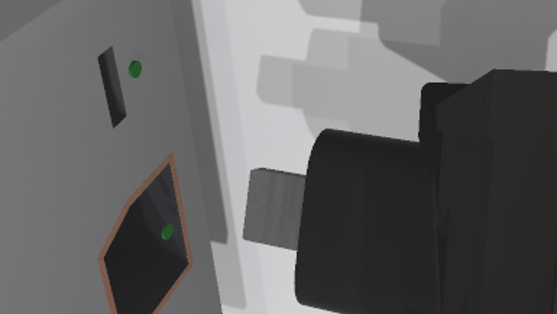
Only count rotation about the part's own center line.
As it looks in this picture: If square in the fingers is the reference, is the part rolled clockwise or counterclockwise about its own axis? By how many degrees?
Clockwise, 14°

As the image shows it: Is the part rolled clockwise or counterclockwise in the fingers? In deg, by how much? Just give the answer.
Clockwise, 14°

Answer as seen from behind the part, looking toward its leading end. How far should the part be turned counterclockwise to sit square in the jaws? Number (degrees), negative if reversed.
+14

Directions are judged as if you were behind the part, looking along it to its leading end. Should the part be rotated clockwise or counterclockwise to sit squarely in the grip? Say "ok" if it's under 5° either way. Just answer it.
Counterclockwise

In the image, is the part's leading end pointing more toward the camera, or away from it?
Away
